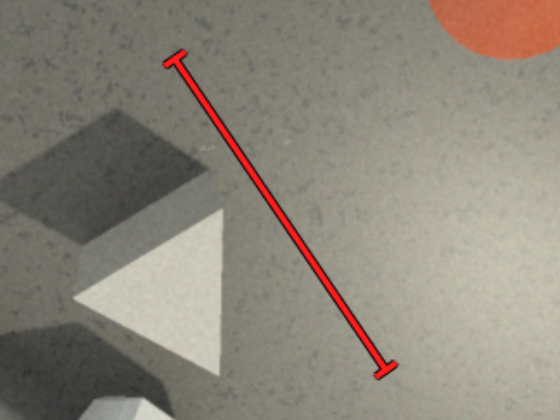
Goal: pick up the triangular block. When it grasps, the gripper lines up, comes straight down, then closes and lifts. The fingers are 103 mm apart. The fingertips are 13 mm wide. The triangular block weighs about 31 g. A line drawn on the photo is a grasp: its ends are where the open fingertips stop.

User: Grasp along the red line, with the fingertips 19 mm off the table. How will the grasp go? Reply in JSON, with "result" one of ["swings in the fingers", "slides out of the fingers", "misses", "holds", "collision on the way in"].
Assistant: {"result": "misses"}
